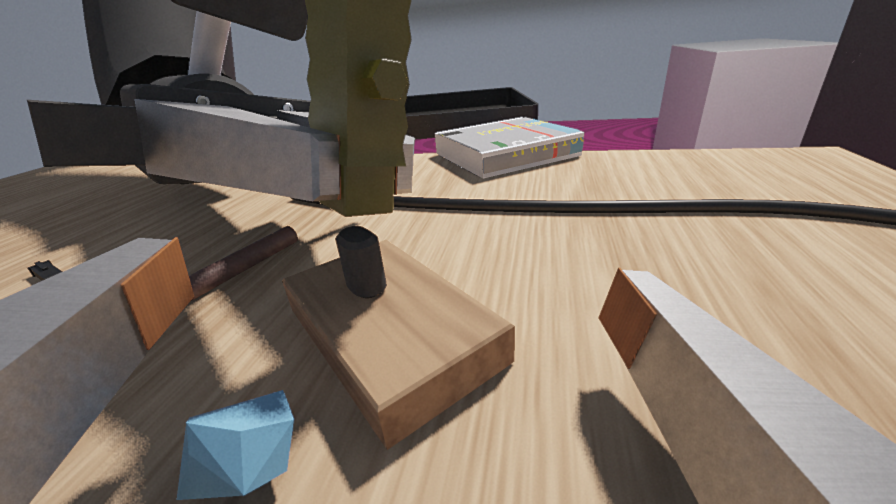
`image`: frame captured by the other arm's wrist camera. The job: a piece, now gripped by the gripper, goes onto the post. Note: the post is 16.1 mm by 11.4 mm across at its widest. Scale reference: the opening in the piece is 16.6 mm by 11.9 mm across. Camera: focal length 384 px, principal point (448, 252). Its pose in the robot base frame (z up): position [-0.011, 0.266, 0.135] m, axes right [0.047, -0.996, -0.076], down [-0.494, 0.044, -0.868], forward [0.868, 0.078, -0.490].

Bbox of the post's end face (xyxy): [339, 225, 371, 242]
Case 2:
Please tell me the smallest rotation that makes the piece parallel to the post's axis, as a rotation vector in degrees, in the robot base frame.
[-8, -11, 0]
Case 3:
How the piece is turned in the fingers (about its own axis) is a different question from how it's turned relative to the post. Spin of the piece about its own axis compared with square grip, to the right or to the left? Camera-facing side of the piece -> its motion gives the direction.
Left
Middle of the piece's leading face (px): (355, 207)
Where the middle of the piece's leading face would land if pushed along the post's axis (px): (360, 232)
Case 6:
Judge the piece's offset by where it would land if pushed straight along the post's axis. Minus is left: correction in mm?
-1.6 mm
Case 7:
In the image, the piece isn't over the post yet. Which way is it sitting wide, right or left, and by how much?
Right, 1.6 mm
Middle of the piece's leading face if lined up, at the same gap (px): (350, 209)
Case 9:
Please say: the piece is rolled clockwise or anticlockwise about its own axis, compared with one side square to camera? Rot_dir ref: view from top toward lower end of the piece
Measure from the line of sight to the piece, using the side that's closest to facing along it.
Anticlockwise
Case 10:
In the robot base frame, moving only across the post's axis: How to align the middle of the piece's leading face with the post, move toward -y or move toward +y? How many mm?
+y, 1.4 mm
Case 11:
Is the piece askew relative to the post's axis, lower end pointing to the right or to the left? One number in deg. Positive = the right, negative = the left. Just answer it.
-12
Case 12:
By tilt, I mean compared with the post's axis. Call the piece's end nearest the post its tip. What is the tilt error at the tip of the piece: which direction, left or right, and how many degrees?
Left, 12°
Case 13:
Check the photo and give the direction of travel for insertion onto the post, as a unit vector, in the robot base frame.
[0.00, 0.00, -1.00]
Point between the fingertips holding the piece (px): (370, 167)
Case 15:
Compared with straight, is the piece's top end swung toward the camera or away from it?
The top end is swung away from the camera.
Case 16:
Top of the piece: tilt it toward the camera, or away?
Toward
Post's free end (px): (355, 233)
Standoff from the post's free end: 8.3 mm
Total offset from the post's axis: 1.7 mm
